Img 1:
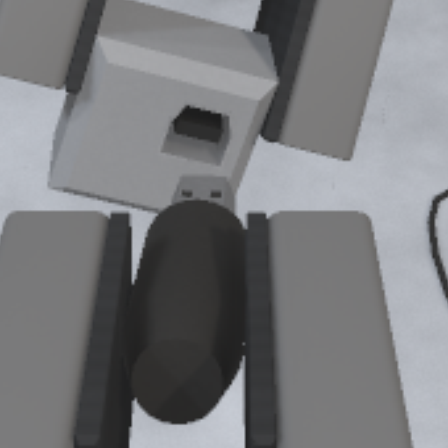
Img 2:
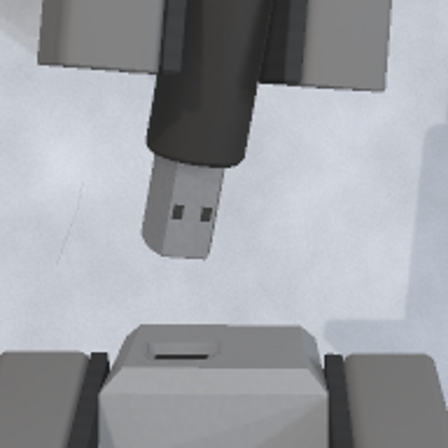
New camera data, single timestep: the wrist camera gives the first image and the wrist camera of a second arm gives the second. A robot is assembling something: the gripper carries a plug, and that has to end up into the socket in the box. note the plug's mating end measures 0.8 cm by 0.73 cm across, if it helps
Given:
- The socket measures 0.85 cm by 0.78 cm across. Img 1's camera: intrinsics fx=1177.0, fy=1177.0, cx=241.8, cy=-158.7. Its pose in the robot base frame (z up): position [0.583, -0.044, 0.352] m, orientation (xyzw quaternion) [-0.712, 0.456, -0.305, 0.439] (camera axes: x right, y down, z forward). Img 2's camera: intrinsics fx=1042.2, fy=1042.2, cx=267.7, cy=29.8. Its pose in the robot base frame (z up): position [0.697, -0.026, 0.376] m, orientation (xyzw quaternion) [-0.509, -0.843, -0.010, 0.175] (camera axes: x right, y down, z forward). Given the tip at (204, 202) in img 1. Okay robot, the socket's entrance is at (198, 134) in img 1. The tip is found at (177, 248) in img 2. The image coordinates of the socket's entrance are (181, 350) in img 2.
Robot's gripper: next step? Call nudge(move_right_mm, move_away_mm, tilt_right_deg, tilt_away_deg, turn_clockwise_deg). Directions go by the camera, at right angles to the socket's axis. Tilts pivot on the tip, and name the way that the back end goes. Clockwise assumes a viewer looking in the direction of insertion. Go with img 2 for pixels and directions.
nudge(0.7, -2.3, -9, 8, 18)
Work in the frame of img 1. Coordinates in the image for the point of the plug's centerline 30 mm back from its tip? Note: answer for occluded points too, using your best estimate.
(184, 331)
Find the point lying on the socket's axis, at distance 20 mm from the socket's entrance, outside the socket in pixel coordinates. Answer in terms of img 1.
(207, 225)
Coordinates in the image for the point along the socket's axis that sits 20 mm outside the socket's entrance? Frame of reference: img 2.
(183, 184)
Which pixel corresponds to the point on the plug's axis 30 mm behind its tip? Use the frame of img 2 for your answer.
(219, 10)
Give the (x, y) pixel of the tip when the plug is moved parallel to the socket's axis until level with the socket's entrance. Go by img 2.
(176, 345)
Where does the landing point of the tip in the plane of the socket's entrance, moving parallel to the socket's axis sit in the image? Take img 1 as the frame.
(199, 150)
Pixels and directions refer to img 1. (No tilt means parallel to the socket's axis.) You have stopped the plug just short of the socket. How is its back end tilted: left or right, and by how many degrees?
Left, 6°
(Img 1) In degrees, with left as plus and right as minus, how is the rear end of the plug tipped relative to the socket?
+6°
